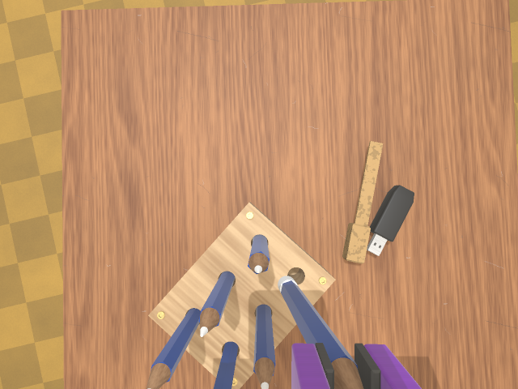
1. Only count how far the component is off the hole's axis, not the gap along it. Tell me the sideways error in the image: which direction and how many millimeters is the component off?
Left, 7.3 mm
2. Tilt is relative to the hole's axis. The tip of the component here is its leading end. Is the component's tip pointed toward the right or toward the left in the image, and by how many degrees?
Toward the left, 4°
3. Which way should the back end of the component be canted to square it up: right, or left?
It should be canted left.
